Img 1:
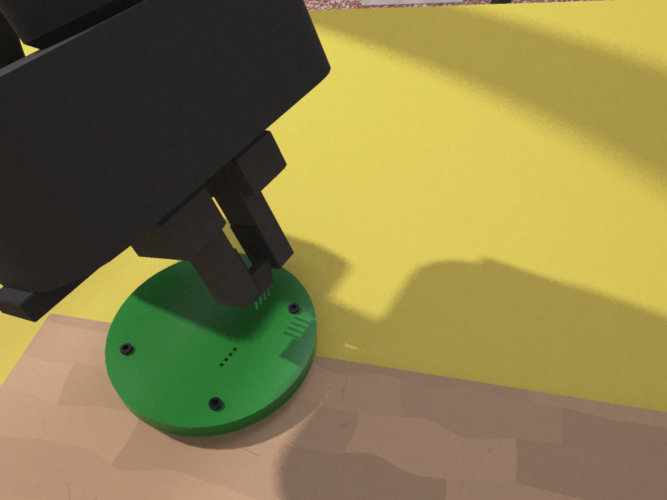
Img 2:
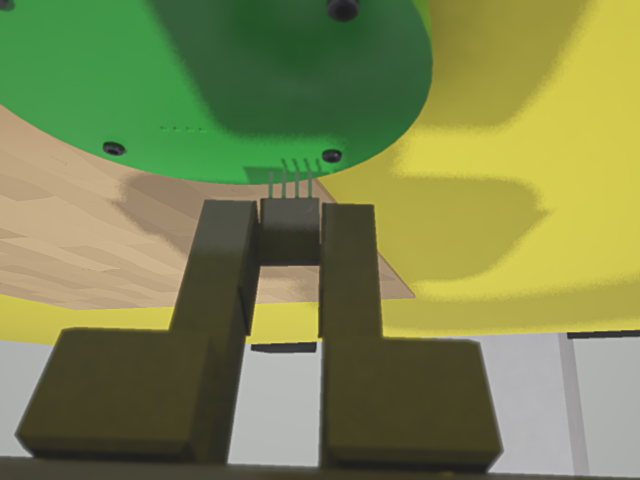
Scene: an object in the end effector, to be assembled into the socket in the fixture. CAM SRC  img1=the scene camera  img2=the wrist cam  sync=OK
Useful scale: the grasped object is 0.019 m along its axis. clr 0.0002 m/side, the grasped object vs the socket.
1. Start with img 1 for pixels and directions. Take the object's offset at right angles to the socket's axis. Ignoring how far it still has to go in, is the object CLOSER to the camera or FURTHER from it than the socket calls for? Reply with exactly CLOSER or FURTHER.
FURTHER
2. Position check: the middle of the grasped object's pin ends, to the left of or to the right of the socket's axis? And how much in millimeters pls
16.6 mm right
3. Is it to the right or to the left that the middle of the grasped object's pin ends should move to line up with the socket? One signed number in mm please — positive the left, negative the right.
+16.6
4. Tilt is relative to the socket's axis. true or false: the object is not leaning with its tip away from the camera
true
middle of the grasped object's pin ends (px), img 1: (262,301)
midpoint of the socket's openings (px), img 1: (228,356)
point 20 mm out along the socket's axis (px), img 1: (219,324)
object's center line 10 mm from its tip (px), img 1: (259,283)
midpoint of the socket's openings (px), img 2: (183,129)
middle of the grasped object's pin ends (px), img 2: (290,172)
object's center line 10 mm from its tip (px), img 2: (290,219)
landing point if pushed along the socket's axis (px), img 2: (292,134)
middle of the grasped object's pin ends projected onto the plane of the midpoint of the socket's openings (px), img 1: (265,315)
